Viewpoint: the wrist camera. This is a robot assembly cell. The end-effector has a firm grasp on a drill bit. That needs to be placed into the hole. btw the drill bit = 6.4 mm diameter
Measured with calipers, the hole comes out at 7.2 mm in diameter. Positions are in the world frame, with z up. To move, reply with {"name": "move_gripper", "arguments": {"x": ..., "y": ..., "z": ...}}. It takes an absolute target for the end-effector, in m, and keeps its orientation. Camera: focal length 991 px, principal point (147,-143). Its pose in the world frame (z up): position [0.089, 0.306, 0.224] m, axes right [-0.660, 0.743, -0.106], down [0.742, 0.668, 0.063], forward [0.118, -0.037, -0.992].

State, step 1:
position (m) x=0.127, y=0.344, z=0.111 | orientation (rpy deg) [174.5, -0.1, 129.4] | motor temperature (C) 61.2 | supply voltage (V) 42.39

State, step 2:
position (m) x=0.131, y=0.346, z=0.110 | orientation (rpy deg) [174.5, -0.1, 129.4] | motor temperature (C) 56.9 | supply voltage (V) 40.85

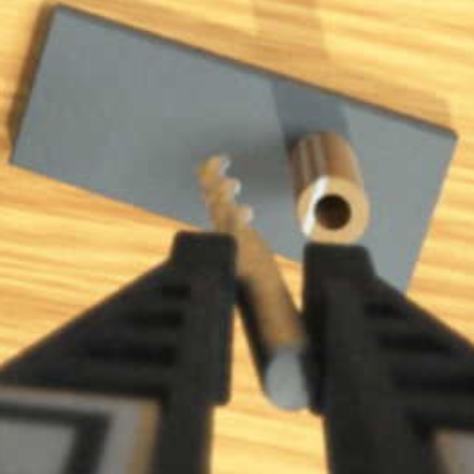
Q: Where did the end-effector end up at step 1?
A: x=0.127, y=0.344, z=0.111
